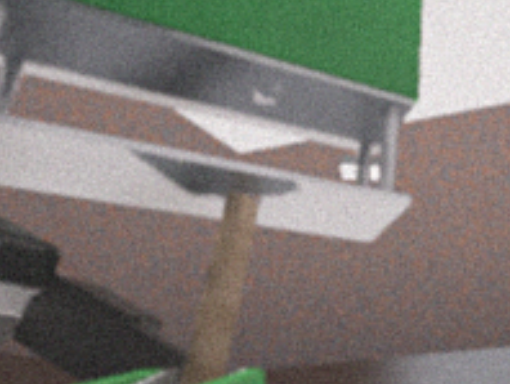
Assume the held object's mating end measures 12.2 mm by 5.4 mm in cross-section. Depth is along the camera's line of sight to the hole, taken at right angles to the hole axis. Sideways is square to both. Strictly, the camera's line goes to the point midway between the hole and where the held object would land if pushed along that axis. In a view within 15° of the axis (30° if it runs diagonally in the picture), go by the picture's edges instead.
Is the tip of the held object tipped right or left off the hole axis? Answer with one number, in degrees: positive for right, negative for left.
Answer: 3

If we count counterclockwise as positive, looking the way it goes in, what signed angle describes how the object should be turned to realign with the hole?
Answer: -32°

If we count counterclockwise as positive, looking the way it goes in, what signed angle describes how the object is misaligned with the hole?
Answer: 32°

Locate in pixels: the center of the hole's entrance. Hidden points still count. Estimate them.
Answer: (246, 203)

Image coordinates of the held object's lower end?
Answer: (243, 201)

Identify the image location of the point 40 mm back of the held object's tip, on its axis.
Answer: (209, 349)

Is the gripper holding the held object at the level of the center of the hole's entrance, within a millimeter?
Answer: Yes

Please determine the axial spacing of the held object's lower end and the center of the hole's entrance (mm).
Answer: 0.3 mm

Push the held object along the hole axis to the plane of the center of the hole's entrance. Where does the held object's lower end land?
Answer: (243, 200)

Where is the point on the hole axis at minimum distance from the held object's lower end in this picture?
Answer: (246, 204)
